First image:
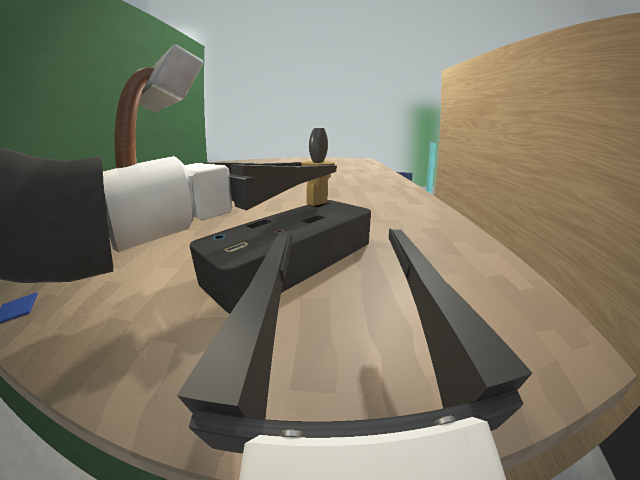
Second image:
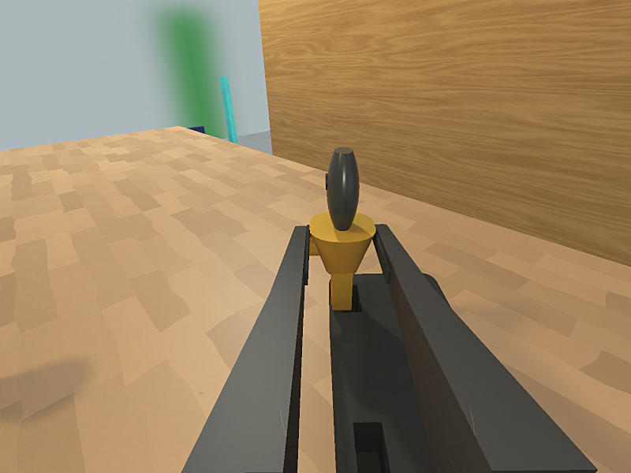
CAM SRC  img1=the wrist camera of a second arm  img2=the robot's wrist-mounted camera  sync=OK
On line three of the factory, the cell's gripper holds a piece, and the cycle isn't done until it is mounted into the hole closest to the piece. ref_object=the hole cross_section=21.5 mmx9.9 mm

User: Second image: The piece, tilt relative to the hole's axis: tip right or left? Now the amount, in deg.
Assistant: 0.3° left
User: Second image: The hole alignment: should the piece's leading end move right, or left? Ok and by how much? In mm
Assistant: 5 mm right
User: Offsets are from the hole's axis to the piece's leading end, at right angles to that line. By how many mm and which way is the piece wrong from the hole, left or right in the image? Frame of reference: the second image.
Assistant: 5 mm left
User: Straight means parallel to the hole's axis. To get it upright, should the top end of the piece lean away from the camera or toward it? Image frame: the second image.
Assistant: toward
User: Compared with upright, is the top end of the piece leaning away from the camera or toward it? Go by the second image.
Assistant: away
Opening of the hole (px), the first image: (320, 204)
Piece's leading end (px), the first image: (317, 203)
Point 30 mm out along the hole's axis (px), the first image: (320, 175)
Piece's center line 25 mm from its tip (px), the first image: (317, 179)
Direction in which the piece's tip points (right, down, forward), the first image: [-0.03, 0.92, 0.38]
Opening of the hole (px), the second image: (349, 298)
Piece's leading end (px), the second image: (340, 297)
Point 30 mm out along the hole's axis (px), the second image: (351, 249)
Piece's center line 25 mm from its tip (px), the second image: (341, 256)
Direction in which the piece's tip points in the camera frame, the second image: [0.02, 0.89, 0.46]
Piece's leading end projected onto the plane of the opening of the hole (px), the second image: (340, 297)
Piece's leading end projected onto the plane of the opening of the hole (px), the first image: (317, 203)
